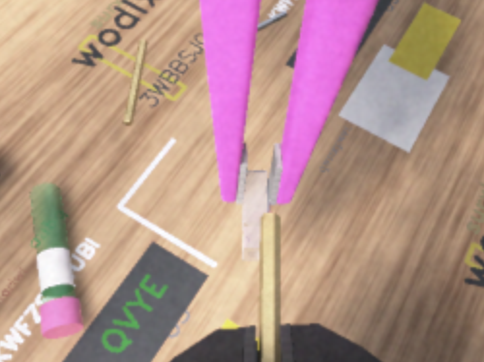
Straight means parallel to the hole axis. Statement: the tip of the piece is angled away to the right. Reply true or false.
true
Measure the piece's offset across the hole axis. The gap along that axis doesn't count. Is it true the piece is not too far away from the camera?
Yes
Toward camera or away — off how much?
39.0 mm toward the camera.
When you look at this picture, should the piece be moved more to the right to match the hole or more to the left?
left
